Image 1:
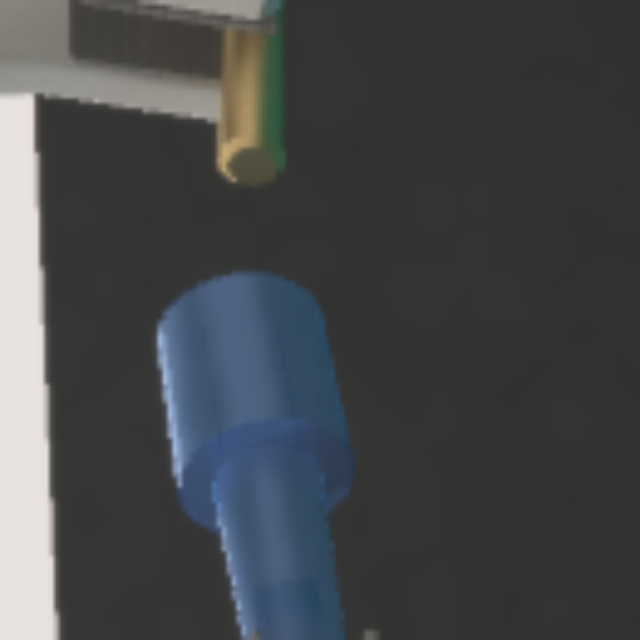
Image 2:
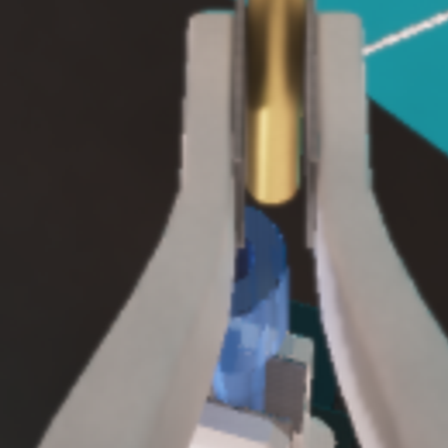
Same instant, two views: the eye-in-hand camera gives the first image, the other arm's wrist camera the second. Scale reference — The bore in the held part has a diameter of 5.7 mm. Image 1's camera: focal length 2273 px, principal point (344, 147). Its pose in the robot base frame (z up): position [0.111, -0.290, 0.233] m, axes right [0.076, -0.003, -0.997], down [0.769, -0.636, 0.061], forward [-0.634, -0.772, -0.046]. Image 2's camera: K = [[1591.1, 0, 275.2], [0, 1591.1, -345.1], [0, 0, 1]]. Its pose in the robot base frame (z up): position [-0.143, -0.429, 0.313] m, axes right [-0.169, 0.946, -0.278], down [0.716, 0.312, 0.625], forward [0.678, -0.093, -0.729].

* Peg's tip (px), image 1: (251, 166)
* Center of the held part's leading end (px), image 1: (240, 330)
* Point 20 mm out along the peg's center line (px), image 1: (247, 350)
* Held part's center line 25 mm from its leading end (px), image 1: (286, 594)
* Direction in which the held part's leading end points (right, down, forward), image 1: [-0.16, -0.64, 0.75]
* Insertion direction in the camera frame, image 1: [-0.02, -0.65, 0.76]
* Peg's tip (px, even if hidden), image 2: (272, 183)
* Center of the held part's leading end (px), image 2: (226, 257)
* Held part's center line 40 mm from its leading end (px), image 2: (240, 401)
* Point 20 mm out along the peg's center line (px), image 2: (268, 295)
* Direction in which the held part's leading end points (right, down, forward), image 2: [-0.02, -0.70, -0.71]
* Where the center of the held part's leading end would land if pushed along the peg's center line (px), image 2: (226, 179)
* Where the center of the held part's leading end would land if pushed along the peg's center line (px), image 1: (243, 208)
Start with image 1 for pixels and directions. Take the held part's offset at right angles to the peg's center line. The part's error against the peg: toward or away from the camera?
Away
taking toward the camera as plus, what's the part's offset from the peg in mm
-4.5 mm
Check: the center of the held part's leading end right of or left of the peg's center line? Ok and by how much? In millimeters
Left, 0.6 mm
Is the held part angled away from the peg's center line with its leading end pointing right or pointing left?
Left
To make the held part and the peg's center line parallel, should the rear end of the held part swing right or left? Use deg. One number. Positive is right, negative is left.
-8
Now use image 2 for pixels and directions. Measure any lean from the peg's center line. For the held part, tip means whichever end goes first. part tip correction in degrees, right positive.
2
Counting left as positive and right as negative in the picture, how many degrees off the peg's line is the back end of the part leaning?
-2°
